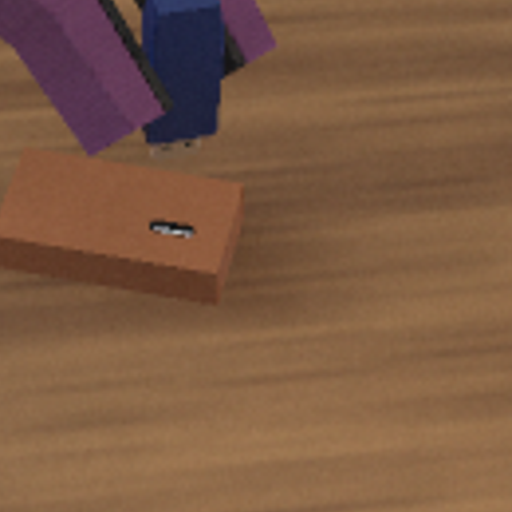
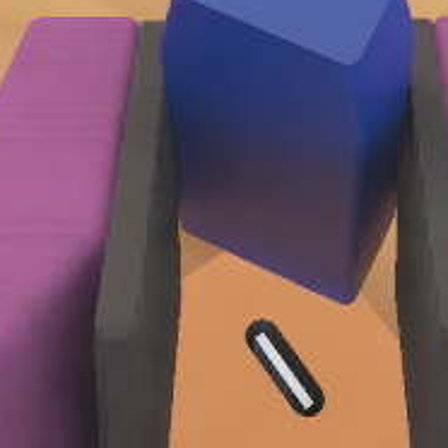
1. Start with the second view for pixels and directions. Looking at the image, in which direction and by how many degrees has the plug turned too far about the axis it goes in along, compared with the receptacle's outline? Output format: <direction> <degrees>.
counterclockwise 28
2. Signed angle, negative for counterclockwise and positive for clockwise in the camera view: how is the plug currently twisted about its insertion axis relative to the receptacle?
-28°
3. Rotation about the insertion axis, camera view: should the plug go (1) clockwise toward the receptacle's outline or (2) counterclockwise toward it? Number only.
1
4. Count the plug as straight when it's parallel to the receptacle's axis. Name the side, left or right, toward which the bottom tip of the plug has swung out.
right
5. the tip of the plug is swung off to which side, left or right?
right
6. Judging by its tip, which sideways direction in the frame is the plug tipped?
Right
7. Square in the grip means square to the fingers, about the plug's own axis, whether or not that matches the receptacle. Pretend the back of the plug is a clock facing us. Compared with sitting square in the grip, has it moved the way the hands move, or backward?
It has moved the way the hands move, 26°.
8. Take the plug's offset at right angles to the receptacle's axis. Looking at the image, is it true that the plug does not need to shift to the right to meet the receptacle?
No
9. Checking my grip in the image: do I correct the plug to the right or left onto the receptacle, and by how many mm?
Right, 0.9 mm
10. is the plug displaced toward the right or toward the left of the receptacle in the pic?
toward the left
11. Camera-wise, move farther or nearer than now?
Nearer
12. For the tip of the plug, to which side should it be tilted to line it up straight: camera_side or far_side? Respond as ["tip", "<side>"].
["tip", "far_side"]
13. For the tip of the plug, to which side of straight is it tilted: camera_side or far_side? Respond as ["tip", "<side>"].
["tip", "camera_side"]
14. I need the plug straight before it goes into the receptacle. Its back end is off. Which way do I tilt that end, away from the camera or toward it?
Toward the camera.
